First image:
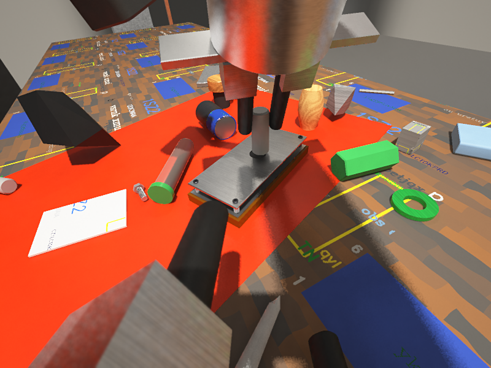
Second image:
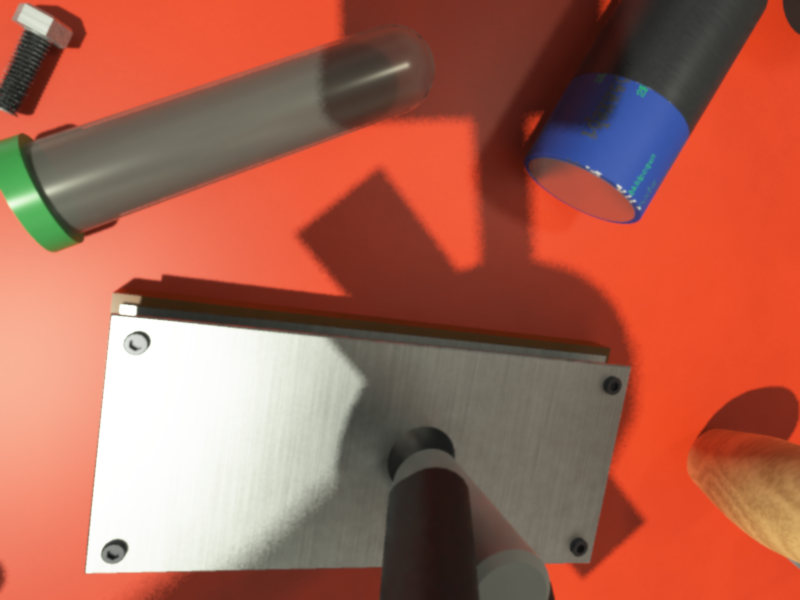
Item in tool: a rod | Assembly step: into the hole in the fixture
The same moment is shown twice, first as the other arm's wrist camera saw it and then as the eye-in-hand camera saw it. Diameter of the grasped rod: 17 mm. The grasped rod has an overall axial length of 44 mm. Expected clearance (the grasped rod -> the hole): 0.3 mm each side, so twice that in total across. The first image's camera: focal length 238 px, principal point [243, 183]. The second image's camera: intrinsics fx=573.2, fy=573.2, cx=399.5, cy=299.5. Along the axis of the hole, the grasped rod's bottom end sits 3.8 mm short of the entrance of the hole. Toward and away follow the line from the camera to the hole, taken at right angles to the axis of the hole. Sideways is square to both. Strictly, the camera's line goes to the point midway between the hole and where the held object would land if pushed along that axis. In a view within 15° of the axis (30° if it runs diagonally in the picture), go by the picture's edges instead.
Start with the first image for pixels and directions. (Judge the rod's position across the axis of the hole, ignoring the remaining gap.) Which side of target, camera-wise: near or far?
Near.
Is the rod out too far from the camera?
No
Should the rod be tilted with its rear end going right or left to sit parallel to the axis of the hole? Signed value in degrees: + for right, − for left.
0
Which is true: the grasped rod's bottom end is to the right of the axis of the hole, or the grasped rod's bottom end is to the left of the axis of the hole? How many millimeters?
3 mm right
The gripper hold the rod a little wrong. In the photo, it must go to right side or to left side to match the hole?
Left side
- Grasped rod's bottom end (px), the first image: [260, 151]
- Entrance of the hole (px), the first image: [257, 153]
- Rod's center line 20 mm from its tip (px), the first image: [260, 133]
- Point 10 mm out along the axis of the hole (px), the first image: [257, 145]
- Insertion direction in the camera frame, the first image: [0.07, 0.75, 0.66]
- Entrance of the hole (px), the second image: [421, 460]
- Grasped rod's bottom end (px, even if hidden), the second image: [425, 480]
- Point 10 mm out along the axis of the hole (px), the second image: [435, 478]
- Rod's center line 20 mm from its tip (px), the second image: [456, 524]
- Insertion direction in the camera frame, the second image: [-0.28, -0.16, 0.95]
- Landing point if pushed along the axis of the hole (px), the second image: [420, 473]
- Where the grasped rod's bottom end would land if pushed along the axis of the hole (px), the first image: [260, 154]
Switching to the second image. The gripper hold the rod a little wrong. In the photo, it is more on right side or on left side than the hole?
Left side
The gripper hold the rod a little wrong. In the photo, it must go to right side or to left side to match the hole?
Right side
